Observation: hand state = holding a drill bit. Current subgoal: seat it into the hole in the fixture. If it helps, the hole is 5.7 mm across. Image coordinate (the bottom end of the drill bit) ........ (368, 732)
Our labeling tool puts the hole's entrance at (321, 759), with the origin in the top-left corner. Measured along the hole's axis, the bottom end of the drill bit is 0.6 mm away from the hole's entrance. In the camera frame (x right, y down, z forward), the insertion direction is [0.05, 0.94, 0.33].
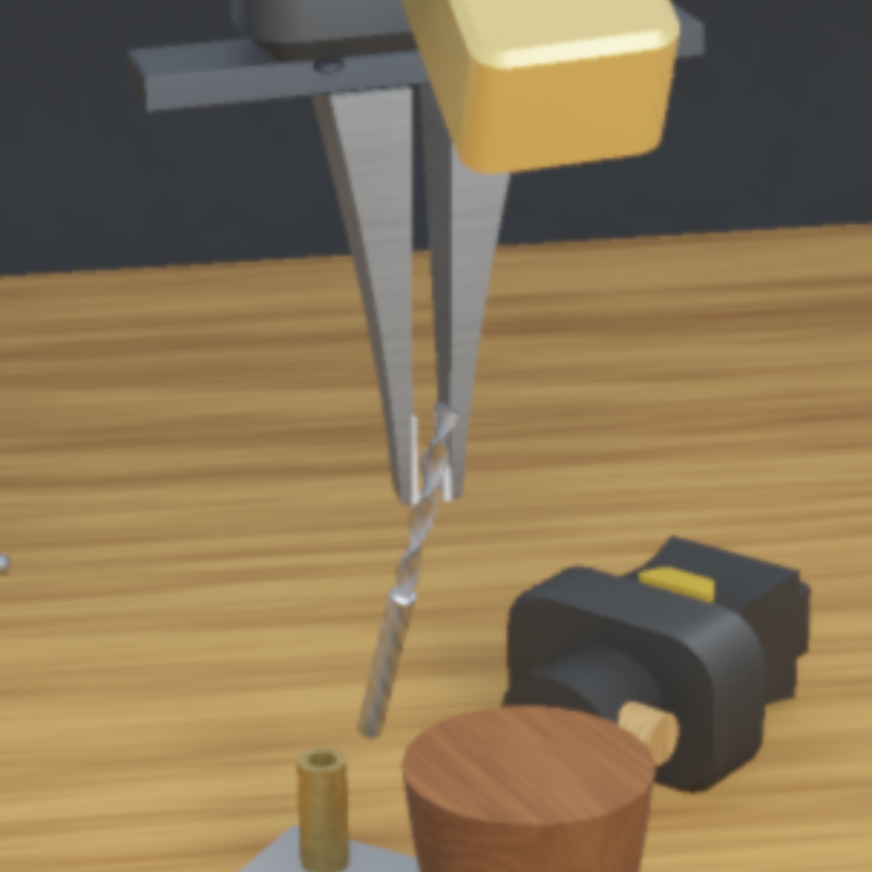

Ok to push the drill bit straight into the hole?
No. Tilt the drill bit's upper end 11.9° left and 11.2° to the far side, pivoting on its leading end. Shift the drill bit 8.9 mm left and 9.3 mm to the near side. Then guide it straight in.
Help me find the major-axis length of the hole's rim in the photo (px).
30 px
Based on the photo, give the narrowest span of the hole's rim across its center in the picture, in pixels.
14 px
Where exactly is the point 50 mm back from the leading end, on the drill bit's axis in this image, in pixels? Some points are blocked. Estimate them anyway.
(421, 515)
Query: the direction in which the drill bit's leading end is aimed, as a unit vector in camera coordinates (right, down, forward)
[-0.15, 0.85, 0.51]
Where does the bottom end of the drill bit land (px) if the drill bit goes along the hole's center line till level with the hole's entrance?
(368, 735)
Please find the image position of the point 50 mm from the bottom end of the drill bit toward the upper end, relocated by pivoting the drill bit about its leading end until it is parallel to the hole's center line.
(362, 486)
